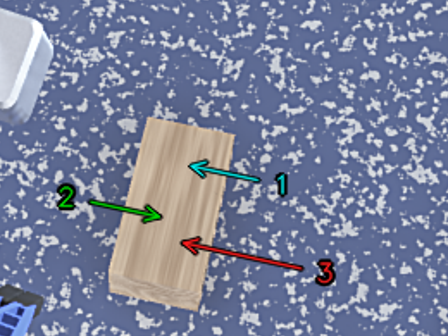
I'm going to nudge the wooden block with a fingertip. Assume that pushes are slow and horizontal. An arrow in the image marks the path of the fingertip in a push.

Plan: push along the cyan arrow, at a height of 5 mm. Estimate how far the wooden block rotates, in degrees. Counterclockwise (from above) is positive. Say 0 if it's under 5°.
33
